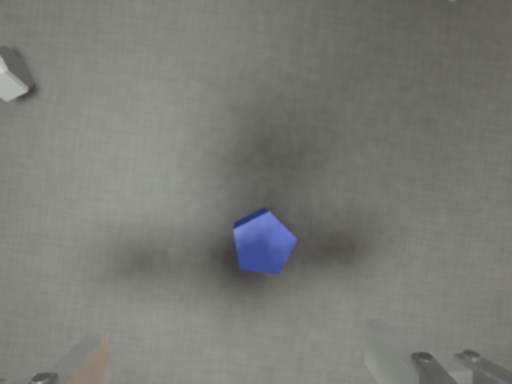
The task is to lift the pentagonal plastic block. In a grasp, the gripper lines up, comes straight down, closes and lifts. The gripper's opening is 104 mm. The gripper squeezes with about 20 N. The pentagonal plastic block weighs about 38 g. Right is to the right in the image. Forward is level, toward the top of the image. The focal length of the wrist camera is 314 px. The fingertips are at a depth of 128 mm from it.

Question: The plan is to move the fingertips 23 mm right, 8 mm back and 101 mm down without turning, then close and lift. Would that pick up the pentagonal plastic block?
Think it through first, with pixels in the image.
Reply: Open fingertips: (198, 286) and (339, 280)
Their height above the table: 16 mm
Way in: clear.
Between the pads: nothing. They close 2 mm to the side of it.
Answer: No.
